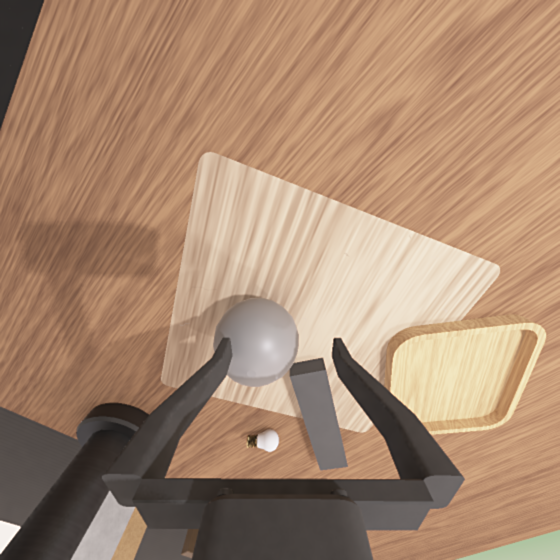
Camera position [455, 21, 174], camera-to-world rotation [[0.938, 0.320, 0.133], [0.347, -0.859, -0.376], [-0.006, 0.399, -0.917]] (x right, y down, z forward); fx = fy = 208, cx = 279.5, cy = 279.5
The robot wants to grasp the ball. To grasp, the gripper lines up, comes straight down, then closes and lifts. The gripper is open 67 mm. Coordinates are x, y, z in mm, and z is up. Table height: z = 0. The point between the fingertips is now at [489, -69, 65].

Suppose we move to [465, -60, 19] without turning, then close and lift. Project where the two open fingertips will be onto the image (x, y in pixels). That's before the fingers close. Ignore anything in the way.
[218, 293] and [298, 292]

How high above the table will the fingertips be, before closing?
19 mm

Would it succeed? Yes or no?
No

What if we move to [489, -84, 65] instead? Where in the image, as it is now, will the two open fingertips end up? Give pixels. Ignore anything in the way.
[226, 362] and [323, 362]

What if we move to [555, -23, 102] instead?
[378, 368] and [524, 369]
